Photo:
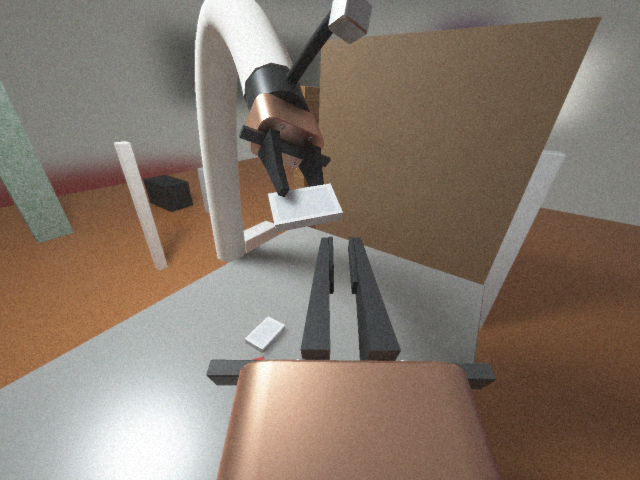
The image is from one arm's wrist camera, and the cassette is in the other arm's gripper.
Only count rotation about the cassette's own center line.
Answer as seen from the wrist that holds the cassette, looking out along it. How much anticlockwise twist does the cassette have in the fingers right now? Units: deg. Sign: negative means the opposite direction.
-30.7

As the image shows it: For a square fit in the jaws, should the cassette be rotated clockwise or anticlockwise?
clockwise
